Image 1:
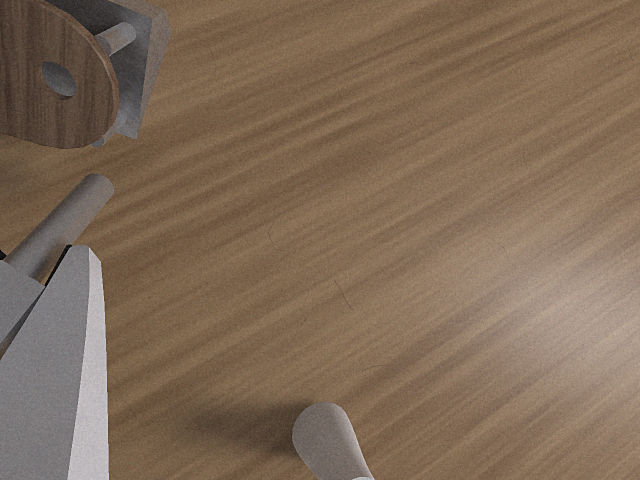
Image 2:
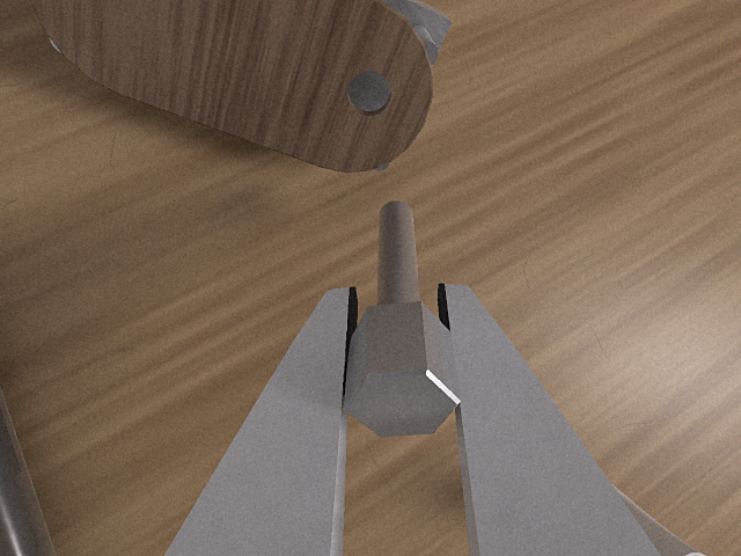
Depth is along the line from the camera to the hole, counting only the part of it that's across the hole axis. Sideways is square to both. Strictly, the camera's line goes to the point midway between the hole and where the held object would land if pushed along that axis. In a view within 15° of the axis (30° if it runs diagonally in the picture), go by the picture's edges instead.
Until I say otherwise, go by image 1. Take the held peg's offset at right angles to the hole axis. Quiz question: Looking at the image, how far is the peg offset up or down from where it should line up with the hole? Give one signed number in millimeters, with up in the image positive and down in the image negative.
-23 mm
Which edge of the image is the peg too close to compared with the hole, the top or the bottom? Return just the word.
bottom
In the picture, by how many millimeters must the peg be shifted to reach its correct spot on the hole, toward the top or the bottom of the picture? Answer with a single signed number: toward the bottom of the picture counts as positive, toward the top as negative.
-23 mm
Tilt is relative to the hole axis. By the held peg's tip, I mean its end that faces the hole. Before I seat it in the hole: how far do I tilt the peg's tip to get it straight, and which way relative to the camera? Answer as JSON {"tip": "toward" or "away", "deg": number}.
{"tip": "away", "deg": 2}
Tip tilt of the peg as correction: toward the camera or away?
As correction, the tip should be tilted 2° away from the camera.
